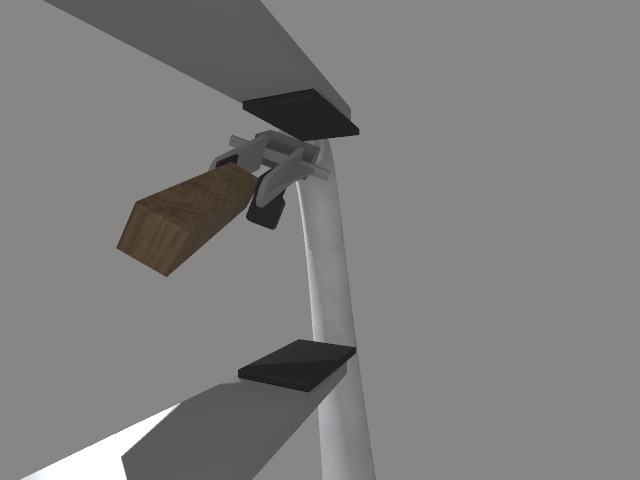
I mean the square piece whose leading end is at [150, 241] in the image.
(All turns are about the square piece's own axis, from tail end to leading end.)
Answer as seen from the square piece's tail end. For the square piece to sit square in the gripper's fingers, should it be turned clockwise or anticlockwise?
Clockwise

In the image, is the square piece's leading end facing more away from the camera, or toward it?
Toward

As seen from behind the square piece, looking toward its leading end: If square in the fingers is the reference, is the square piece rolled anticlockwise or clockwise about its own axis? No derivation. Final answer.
Anticlockwise
